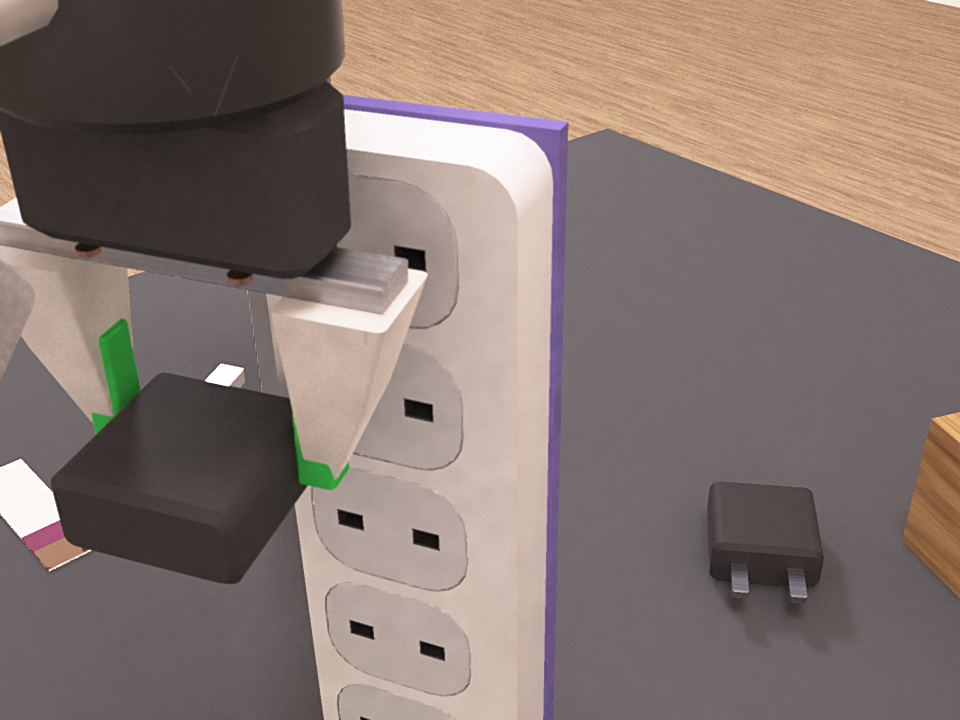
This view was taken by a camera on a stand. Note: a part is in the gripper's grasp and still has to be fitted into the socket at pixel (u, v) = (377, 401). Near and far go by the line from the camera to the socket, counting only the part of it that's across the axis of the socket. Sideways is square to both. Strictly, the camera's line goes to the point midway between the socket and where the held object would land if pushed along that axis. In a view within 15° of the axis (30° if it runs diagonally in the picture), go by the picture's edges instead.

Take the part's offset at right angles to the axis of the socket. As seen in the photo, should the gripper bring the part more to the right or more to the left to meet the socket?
It should bring it more to the right.
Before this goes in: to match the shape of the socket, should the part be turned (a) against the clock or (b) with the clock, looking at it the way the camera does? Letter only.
a
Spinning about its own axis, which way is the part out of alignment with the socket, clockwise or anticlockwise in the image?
It's out clockwise.
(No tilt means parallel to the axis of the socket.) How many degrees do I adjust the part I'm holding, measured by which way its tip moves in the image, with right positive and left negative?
4°
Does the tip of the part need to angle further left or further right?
Further right
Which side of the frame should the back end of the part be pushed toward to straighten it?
Left
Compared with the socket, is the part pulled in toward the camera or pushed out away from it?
Pushed out
